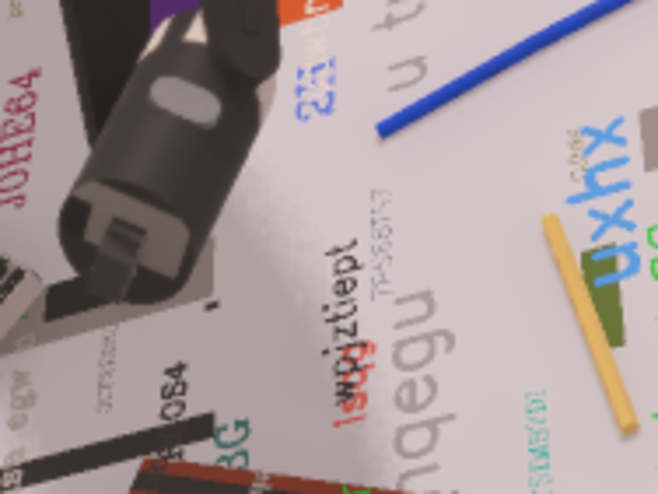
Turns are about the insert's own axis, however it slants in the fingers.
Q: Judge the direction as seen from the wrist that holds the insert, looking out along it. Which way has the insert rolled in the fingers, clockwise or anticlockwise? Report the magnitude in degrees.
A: 24.7° clockwise
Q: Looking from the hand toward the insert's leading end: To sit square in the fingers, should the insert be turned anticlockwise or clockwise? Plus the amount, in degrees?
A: 24.7° anticlockwise
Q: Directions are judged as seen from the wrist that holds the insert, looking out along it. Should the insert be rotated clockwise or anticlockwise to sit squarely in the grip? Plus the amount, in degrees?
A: 24.7° anticlockwise
